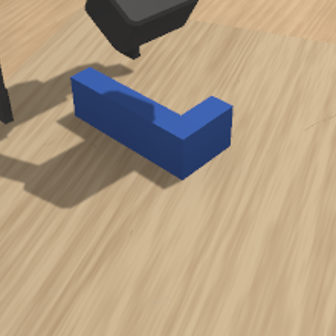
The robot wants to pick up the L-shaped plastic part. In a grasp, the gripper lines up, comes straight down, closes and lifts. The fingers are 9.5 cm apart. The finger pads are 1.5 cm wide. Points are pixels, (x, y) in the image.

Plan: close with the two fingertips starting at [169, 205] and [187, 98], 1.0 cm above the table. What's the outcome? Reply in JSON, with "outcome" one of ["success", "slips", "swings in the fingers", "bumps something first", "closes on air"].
{"outcome": "success"}
